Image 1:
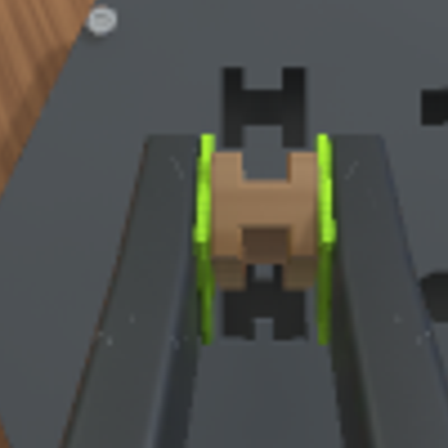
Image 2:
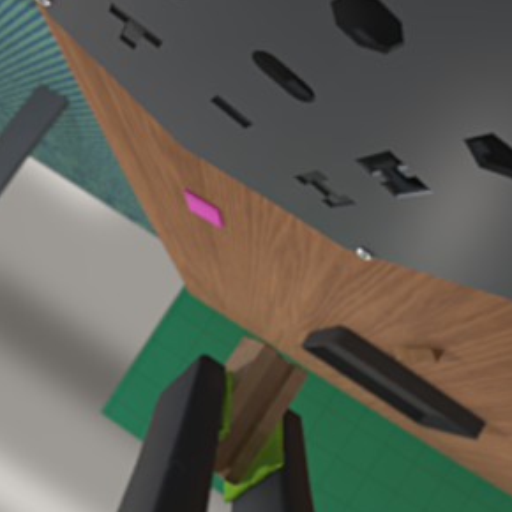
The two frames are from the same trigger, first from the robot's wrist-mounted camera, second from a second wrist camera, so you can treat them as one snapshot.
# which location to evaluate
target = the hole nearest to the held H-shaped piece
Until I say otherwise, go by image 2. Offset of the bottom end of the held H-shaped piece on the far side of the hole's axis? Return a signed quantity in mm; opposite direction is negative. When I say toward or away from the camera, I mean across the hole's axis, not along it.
1.2
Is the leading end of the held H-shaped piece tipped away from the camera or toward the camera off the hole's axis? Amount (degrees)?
0°
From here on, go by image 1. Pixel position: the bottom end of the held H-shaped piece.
(265, 244)
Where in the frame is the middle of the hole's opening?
(263, 298)
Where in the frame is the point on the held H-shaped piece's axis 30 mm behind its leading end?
(264, 207)
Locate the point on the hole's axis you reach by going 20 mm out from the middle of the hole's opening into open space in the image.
(262, 285)
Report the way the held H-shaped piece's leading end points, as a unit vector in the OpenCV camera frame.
[0.00, 0.38, 0.93]
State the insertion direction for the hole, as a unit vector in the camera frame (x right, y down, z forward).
[0.00, 0.38, 0.93]
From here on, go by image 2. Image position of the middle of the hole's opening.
(393, 175)
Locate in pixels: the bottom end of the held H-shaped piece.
(276, 353)
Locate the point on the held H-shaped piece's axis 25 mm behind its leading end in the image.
(220, 440)
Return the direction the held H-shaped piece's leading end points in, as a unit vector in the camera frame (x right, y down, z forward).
[0.54, -0.83, 0.15]
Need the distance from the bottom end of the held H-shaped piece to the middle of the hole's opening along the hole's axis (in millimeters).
55.5 mm
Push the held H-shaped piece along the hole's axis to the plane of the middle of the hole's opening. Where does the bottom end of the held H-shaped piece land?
(388, 175)
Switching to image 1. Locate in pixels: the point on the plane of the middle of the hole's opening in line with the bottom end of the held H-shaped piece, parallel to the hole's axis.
(266, 290)
